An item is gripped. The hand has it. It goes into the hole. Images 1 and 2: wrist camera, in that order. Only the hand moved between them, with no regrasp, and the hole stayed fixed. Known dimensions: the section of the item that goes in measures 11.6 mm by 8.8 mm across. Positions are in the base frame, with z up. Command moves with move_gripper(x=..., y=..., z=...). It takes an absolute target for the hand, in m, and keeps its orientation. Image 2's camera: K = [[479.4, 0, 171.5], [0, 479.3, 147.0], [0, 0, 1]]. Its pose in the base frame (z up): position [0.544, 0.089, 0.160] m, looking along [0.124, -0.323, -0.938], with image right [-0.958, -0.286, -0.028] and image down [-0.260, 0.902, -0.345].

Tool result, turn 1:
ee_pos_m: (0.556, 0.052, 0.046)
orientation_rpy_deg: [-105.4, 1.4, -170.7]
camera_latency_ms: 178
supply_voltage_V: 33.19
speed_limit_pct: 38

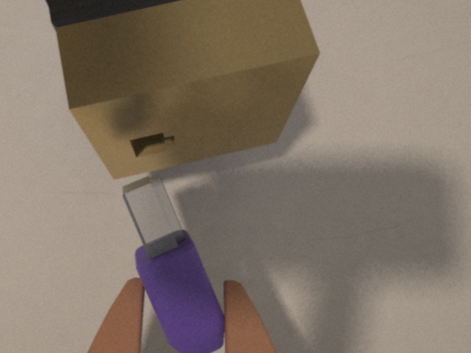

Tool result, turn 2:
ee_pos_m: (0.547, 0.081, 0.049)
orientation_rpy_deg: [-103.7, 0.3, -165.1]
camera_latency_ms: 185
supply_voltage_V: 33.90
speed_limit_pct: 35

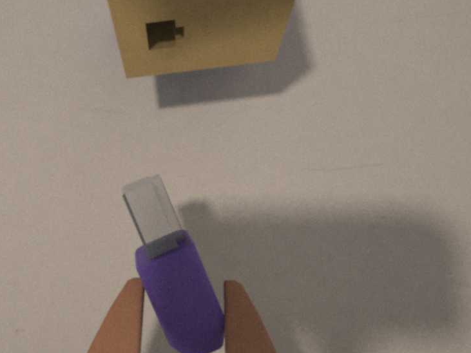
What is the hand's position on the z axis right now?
0.049
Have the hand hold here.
move_gripper(x=0.547, y=0.081, z=0.049)
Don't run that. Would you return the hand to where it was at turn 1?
move_gripper(x=0.556, y=0.052, z=0.046)
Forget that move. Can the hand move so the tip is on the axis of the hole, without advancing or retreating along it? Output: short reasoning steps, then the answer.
Now at (0.547, 0.081, 0.049)
Move by (-0.009, -0.004, -0.004)
x: 0.547 - 0.009 = 0.538
y: 0.081 - 0.004 = 0.077
z: 0.049 - 0.004 = 0.045
So: move_gripper(x=0.538, y=0.077, z=0.045)
